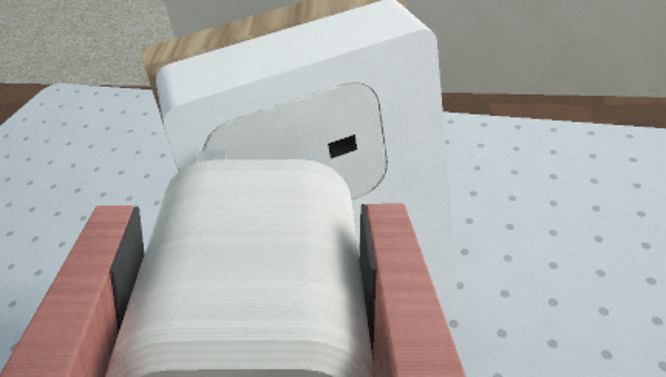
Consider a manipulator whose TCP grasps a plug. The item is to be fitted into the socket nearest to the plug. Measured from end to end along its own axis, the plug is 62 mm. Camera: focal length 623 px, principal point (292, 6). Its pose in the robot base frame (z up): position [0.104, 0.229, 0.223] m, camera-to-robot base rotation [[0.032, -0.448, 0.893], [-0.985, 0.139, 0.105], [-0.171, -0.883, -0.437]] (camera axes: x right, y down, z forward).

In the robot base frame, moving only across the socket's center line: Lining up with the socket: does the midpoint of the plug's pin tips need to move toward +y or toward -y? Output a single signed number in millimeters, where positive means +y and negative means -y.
-8
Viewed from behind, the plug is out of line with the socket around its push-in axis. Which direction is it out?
Clockwise
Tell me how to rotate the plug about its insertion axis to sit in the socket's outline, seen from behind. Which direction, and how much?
Counterclockwise, 10 degrees
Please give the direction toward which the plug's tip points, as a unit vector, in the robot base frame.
[0.99, 0.05, -0.12]
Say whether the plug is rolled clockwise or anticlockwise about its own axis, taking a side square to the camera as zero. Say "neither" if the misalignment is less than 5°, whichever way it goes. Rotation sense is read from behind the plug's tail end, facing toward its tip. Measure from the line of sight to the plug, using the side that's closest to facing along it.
Anticlockwise
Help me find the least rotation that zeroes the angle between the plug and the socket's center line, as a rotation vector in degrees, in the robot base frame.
[2, -7, 16]
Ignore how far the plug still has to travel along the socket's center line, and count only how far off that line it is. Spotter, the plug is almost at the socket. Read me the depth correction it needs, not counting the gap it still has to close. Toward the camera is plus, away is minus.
-10 mm
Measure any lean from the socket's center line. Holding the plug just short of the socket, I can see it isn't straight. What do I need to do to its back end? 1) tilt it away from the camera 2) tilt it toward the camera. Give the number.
1
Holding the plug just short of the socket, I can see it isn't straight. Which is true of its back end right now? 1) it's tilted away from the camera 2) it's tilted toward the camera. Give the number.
2
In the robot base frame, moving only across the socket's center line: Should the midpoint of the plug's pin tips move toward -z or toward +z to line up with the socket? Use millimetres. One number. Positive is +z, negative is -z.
-8
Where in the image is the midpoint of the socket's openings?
(300, 161)
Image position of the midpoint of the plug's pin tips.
(262, 156)
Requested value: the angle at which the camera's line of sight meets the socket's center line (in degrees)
41°
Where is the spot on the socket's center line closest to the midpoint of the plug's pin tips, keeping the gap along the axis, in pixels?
(305, 171)
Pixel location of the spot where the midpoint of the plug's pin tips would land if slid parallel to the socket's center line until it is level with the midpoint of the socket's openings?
(257, 145)
